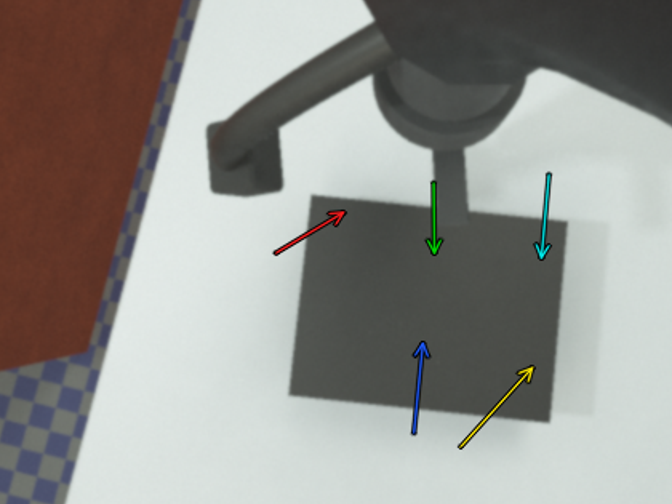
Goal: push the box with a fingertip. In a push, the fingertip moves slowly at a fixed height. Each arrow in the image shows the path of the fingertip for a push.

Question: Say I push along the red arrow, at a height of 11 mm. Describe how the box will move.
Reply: It slides, and turns clockwise by about 20° (seen from above).
